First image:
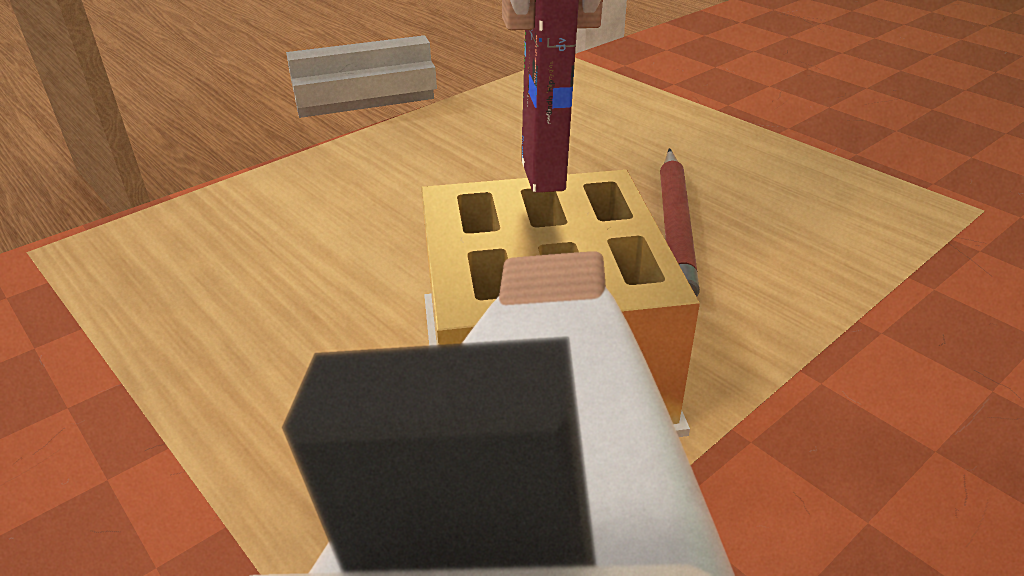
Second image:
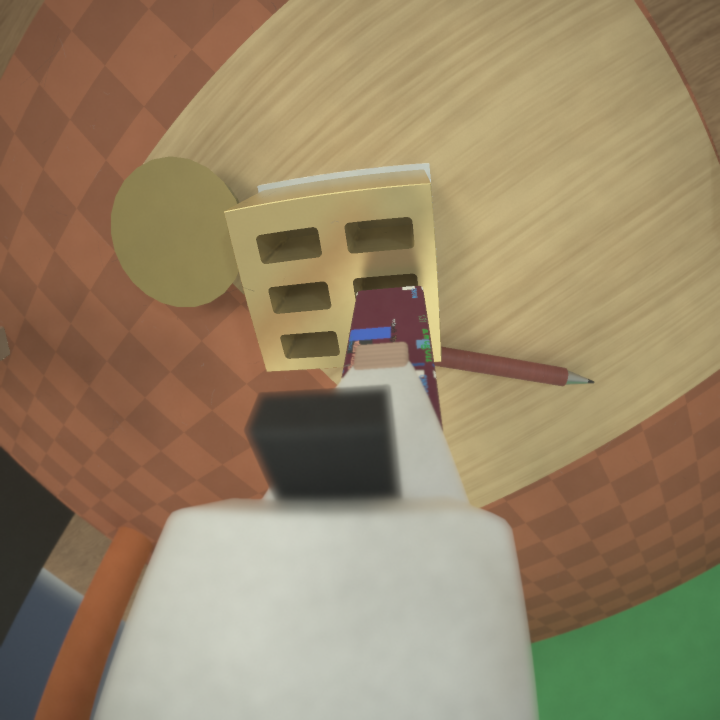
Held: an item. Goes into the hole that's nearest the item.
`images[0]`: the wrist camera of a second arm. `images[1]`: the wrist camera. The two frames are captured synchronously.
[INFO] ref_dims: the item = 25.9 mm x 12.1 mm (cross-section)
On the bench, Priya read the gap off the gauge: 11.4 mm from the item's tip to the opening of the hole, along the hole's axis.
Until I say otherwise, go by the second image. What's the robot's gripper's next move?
Move the item 2.4 mm left. Then push it straight in.
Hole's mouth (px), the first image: [543, 206]
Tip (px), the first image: [542, 175]
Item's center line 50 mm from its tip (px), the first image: [549, 35]
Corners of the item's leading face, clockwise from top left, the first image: [522, 160], [551, 159], [564, 191], [534, 192]
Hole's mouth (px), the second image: [386, 290]
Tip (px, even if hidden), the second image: [391, 301]
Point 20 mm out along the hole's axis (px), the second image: [383, 310]
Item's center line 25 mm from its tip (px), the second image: [390, 333]
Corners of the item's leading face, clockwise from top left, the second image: [358, 291], [421, 286], [422, 310], [361, 315]
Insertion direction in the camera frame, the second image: [0.10, -0.54, 0.84]
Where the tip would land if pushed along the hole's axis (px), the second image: [391, 290]
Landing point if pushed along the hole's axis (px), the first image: [542, 202]
